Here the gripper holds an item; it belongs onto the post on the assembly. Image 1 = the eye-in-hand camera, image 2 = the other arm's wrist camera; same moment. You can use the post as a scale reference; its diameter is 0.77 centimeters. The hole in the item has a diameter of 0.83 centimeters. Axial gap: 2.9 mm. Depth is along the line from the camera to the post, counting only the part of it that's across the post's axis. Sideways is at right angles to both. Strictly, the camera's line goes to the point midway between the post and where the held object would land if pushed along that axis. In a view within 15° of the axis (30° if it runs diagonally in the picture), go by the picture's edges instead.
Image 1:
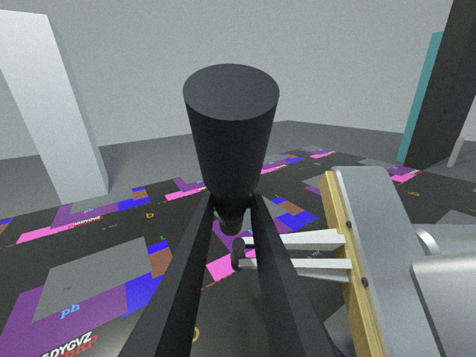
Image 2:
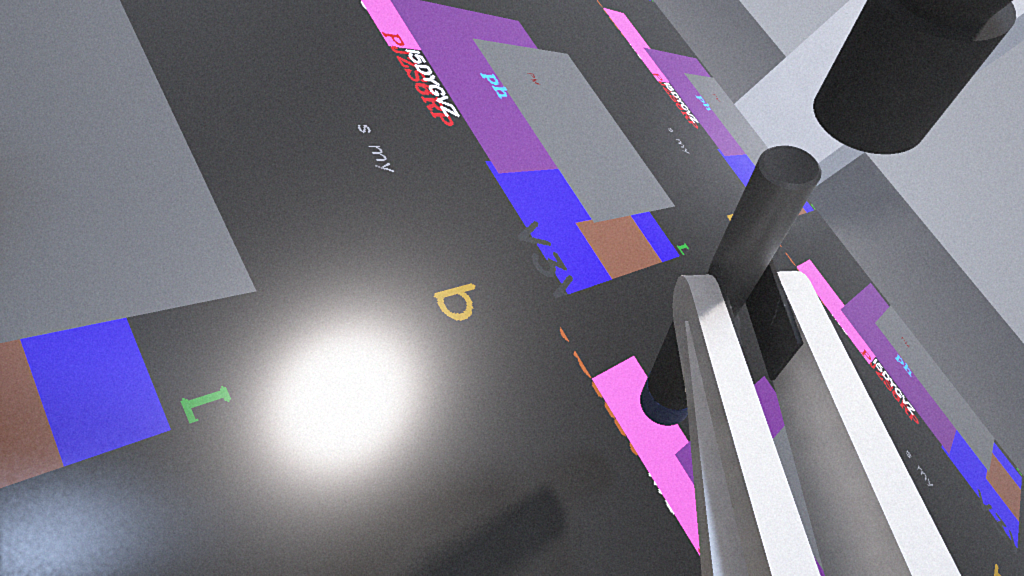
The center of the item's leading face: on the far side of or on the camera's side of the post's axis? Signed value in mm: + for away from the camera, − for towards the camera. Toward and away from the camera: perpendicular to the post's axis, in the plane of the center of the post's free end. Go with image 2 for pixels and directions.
9.8
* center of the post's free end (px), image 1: (238, 243)
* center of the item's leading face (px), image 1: (230, 224)
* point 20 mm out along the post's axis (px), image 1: (239, 233)
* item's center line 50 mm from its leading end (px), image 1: (231, 180)
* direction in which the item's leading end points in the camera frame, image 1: [-0.03, 0.52, 0.85]
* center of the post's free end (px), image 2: (791, 164)
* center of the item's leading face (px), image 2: (867, 117)
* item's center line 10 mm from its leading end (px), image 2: (912, 47)
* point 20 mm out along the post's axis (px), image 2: (870, 15)
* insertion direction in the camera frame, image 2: [0.02, 0.54, 0.84]
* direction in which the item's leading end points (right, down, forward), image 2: [0.01, 0.53, 0.85]
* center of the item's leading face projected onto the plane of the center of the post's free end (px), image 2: (856, 134)
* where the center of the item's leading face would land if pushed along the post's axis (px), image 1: (231, 226)
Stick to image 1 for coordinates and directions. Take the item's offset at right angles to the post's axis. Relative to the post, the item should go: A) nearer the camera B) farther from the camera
A
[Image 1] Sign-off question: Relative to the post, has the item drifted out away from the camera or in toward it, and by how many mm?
Out away from the camera, 10.1 mm
